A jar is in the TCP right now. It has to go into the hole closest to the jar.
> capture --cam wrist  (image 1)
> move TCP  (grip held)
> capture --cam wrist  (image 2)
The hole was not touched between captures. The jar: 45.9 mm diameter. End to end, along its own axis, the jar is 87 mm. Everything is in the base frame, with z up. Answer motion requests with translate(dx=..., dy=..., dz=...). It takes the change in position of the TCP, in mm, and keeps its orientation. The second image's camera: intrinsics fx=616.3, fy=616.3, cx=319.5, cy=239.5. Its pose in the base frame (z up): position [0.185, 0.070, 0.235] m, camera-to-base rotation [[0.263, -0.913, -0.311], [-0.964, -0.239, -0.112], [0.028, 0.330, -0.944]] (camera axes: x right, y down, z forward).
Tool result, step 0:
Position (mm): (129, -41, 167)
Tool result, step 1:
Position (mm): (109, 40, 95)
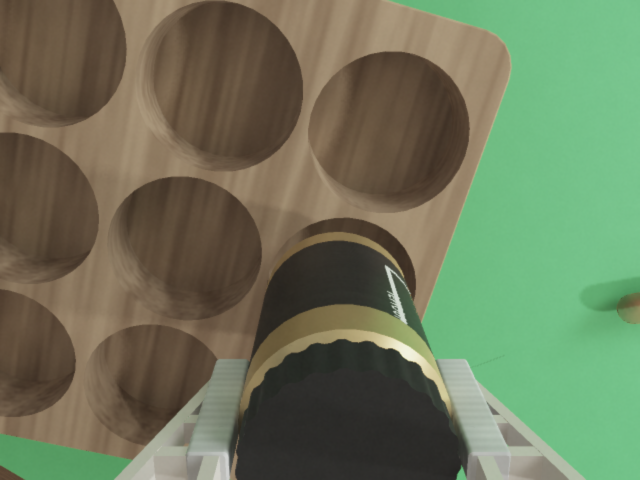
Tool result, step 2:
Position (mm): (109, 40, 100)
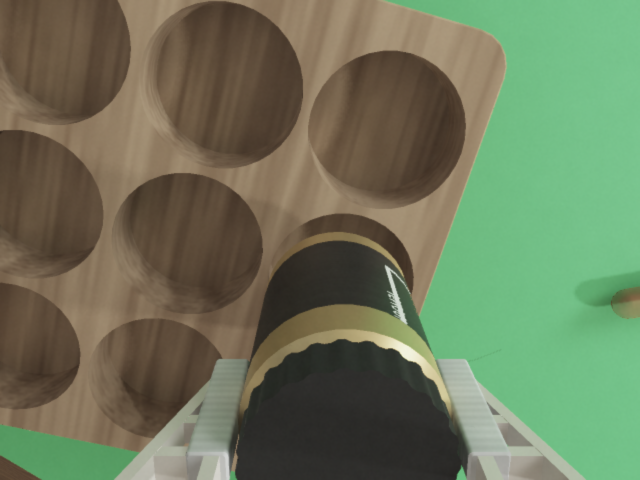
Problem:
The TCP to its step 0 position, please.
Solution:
translate(dx=20, dy=-81, dz=67)
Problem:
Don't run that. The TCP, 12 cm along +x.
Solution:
translate(dx=120, dy=0, dz=0)
